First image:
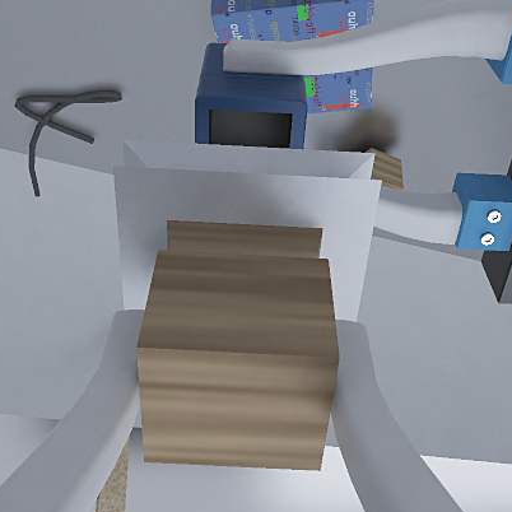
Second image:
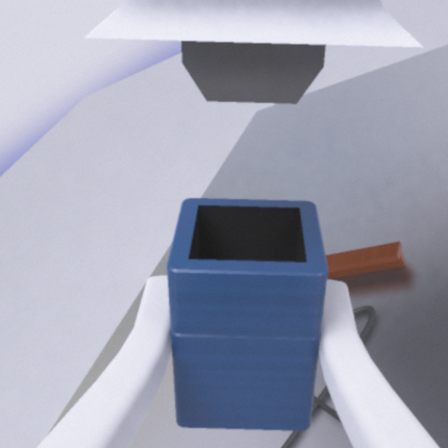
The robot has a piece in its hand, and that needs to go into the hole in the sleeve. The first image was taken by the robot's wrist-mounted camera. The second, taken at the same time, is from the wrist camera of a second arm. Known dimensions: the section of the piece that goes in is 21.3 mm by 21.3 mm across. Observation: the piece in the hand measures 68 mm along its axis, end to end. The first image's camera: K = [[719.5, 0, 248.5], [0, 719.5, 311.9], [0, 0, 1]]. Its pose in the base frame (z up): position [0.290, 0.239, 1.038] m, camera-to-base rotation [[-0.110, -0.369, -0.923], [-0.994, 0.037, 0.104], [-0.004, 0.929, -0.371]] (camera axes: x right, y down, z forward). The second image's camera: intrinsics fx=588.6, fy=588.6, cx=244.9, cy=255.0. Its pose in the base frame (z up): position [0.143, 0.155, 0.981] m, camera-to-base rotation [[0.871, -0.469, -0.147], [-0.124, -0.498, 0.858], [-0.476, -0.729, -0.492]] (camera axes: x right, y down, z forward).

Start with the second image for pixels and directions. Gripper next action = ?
It's lined up and straight, so slide it straight in.
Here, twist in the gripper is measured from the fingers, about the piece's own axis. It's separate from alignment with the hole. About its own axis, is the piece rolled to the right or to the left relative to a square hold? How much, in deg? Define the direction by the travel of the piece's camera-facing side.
0°
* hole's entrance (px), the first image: (248, 150)
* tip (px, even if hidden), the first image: (246, 203)
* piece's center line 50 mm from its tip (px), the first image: (239, 341)
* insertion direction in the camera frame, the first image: [0.02, -0.62, 0.78]
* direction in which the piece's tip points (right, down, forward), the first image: [0.02, -0.62, 0.78]
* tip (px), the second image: (252, 89)
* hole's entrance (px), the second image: (248, 231)
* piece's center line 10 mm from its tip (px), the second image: (253, 28)
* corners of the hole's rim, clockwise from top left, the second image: (198, 204), (299, 207), (307, 262), (188, 259)
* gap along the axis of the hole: 28.0 mm
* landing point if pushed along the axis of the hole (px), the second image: (248, 231)
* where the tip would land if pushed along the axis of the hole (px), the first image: (248, 150)
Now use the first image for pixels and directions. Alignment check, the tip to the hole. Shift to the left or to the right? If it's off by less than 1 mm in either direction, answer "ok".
ok
